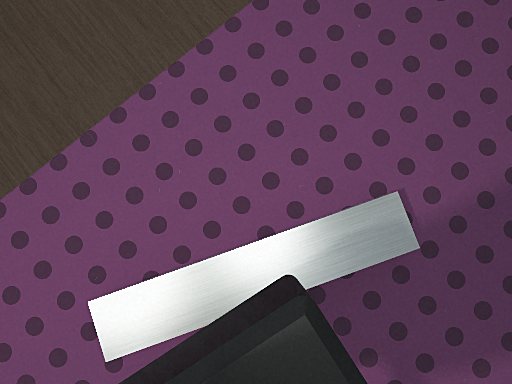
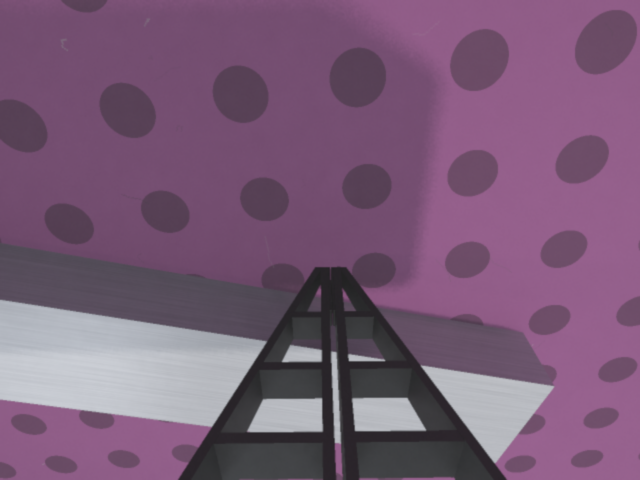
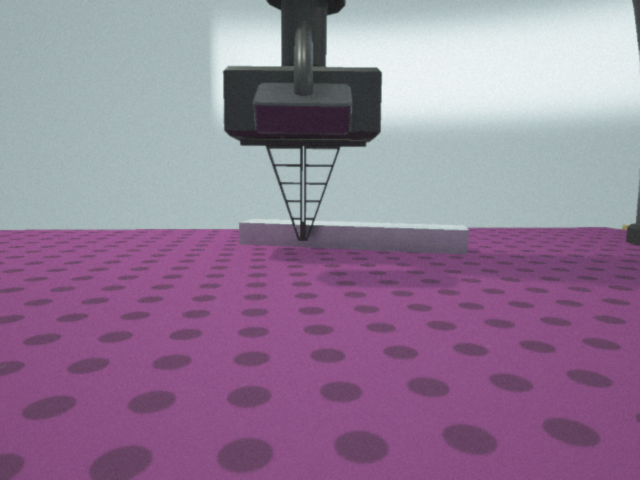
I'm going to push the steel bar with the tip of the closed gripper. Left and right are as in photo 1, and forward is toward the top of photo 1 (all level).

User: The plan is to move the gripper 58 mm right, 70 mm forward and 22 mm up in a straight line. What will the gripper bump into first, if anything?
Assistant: The steel bar
